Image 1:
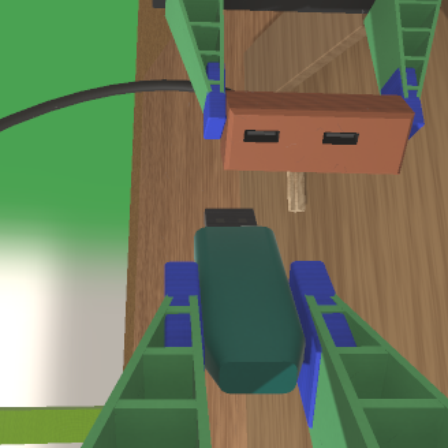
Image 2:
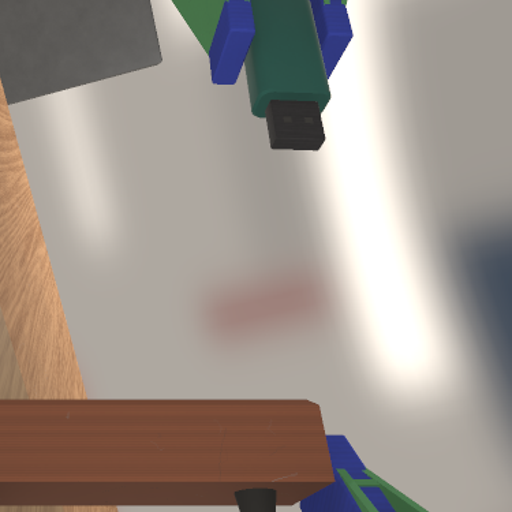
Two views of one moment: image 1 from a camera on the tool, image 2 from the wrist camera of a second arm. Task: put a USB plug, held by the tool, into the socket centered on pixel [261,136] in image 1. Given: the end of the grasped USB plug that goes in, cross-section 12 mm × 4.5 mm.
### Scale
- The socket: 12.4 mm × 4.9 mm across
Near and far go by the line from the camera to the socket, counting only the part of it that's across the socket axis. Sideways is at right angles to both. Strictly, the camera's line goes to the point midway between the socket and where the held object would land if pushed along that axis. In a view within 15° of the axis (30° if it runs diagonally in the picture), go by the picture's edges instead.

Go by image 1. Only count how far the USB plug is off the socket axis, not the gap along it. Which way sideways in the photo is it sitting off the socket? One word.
left

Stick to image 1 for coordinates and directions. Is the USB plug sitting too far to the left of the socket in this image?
Yes

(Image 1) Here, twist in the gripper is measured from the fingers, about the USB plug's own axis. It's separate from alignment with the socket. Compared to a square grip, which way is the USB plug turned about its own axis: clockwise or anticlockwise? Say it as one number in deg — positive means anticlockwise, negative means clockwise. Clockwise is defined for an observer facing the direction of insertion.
0

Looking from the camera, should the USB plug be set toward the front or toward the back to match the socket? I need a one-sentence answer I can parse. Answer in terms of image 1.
It should be set toward the back.

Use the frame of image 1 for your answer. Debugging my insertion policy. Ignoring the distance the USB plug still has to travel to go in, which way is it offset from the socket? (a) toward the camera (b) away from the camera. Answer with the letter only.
a

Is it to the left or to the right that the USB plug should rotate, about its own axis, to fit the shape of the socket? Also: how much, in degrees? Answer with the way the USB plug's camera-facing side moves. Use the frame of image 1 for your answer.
Right, 3°

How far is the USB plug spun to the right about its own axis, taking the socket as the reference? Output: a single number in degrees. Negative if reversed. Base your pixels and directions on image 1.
-3

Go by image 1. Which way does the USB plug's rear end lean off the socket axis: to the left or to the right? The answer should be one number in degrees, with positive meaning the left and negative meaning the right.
-1

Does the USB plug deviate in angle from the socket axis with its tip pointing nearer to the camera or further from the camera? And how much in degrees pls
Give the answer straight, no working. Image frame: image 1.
Further, 4°

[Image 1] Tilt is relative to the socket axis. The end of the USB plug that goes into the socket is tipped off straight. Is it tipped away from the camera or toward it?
away
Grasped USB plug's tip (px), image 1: (228, 215)
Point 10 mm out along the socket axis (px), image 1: (265, 150)
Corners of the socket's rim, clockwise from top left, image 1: (244, 129), (280, 130), (278, 143), (243, 142)
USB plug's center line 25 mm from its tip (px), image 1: (240, 280)
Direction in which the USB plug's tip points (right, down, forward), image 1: [0.01, -0.40, 0.92]
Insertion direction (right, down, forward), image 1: [0.01, -0.46, 0.89]
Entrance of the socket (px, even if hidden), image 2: (243, 412)
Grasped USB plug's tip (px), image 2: (298, 144)
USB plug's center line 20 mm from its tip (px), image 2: (286, 81)
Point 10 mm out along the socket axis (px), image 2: (237, 368)
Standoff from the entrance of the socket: 63.0 mm
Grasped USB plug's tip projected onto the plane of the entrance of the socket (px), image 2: (357, 393)
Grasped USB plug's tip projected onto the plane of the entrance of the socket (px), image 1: (210, 103)
